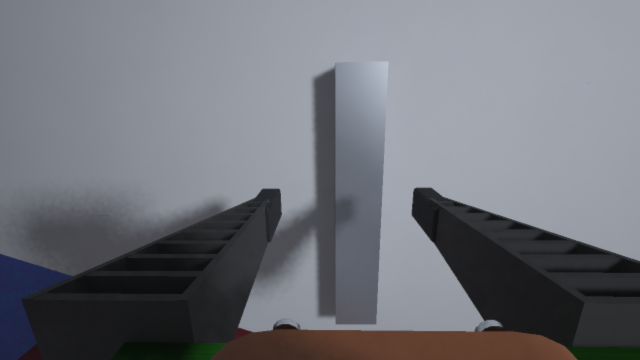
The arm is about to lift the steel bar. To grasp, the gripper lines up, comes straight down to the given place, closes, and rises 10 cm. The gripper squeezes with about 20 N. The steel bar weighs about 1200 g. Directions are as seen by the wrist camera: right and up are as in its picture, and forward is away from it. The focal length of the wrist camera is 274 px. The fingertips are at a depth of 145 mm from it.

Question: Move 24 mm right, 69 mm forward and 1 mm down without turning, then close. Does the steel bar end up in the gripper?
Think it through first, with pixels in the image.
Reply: Open fingertips: [324, 196] and [412, 196]
Their height above the table: 8 mm
Way in: clear.
The fingers overlap it by 15 mm from their tips.
Width at the pads: 33 mm
Once gripped, the pads press on it head-on.
Weight: about 1200 g
Center of mass: [356, 205], 6 mm horizontally from the middle of where it's gripped
The pads can hold that.
Answer: Yes.

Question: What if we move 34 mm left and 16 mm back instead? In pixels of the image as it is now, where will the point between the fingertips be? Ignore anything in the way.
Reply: [277, 205]

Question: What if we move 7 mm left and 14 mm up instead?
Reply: [333, 175]
